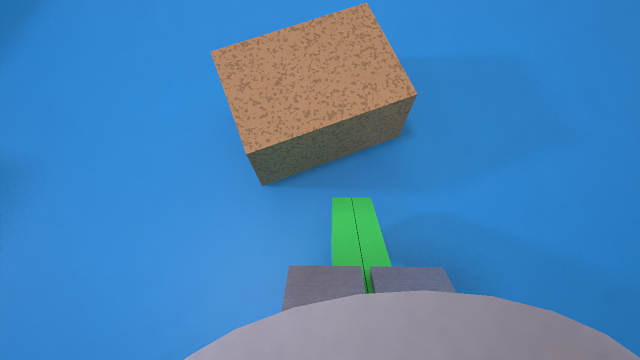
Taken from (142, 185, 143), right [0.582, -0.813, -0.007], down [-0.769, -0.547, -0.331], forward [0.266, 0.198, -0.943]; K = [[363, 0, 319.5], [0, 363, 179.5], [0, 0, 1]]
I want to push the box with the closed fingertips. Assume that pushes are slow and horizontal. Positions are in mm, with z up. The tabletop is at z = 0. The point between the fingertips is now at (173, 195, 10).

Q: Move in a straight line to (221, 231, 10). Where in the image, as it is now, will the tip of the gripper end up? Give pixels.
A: (343, 81)

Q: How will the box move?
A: It slides, and turns counterclockwise by about 40° (seen from above).
